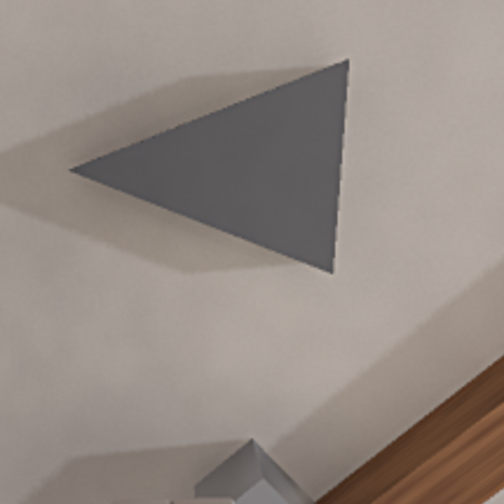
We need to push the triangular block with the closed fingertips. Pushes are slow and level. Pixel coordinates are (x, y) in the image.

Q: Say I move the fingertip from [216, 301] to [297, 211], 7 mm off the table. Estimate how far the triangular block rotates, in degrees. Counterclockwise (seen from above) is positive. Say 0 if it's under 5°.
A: 24
